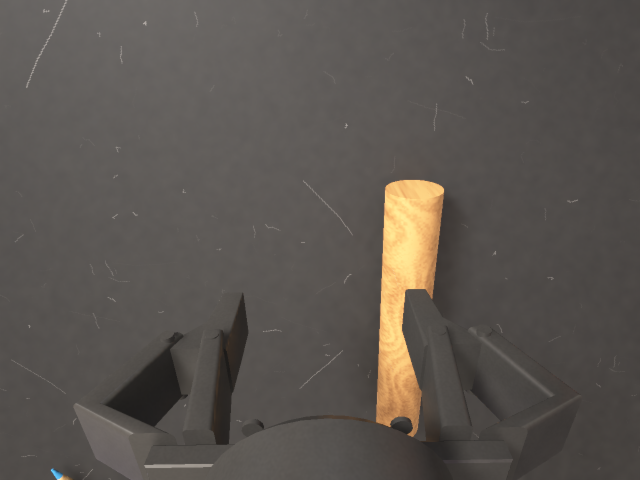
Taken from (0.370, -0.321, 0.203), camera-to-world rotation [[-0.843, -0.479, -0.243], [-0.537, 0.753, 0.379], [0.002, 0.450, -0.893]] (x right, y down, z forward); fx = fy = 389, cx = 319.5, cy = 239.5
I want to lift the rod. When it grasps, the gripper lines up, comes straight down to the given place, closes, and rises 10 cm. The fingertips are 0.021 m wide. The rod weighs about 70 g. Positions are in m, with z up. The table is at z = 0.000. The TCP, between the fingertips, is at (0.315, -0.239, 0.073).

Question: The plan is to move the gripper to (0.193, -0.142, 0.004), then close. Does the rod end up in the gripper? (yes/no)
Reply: yes

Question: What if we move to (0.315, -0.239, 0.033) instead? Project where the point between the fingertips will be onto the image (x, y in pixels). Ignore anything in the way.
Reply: (323, 263)

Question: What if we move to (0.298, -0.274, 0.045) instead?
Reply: (397, 236)

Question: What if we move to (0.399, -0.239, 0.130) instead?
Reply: (17, 306)

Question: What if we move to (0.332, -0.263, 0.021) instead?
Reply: (321, 198)

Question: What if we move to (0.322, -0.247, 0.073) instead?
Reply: (320, 290)

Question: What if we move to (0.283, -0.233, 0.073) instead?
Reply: (379, 353)

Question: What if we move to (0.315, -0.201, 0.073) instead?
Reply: (279, 369)

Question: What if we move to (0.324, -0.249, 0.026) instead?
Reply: (320, 232)
